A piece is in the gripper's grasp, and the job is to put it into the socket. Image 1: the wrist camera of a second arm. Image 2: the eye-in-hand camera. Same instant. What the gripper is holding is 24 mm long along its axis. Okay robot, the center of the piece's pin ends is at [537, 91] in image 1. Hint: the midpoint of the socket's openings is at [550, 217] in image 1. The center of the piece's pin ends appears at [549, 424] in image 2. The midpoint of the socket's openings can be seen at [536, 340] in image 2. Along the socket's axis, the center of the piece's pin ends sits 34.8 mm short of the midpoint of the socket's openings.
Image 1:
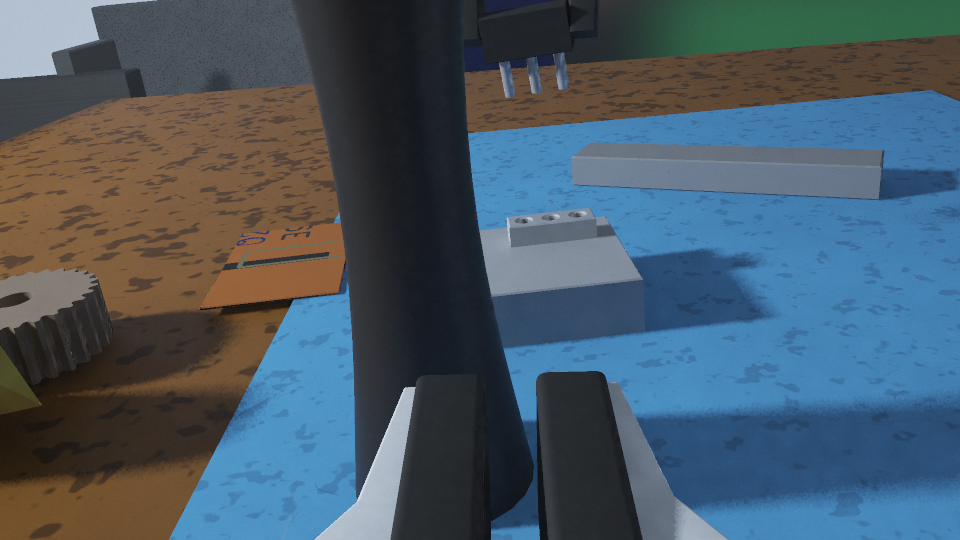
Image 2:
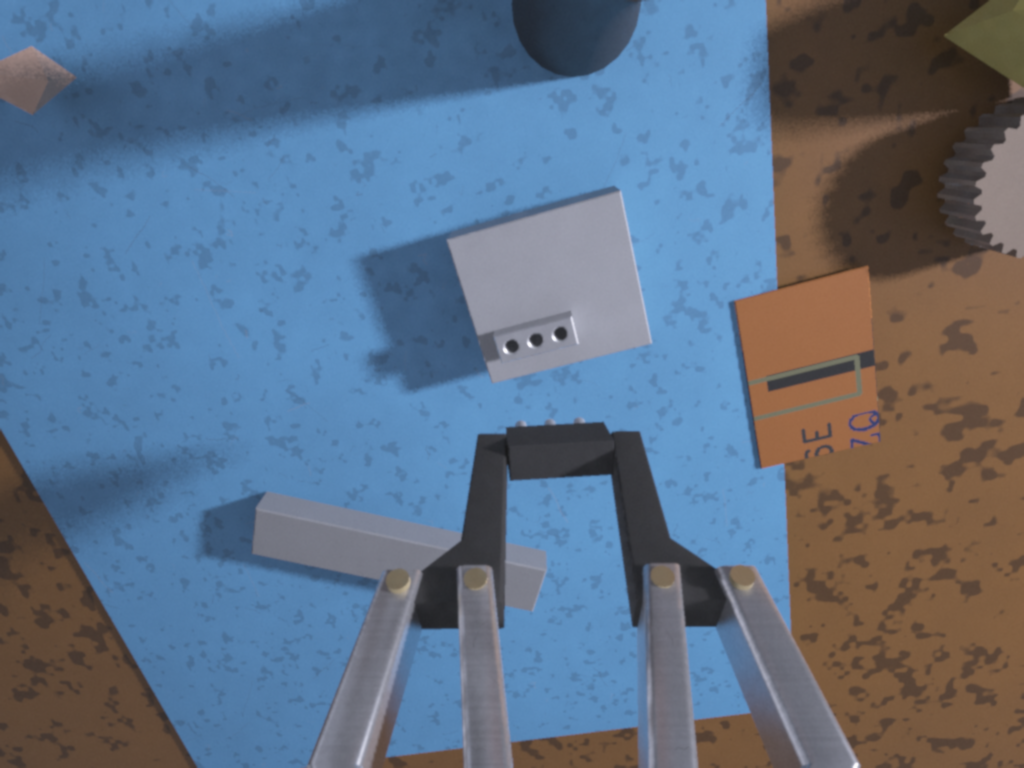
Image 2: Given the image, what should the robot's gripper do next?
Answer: Swing the piece's back end 5° to the left and 5° further from the camera, pivoting on its leading end. Turn it 14° anticlockwise, as seen from its back end. Shift the piece 2.5 mm to the left and 12.3 mm nearer to the camera. Then push it straight in.
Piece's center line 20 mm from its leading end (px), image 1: [525, 23]
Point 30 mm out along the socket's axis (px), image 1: [543, 117]
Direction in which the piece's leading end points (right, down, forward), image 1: [0.20, 0.87, 0.45]
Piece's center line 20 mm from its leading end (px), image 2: [559, 454]
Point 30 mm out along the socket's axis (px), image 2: [537, 376]
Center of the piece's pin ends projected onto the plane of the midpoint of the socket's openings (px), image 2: [546, 376]
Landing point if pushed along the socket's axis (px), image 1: [545, 204]
